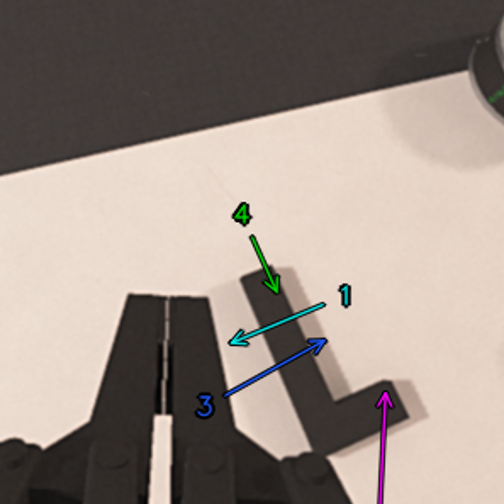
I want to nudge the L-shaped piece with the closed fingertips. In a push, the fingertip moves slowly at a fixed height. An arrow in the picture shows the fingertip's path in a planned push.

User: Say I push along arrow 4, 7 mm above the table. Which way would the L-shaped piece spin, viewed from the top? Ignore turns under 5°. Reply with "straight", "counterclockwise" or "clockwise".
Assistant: straight
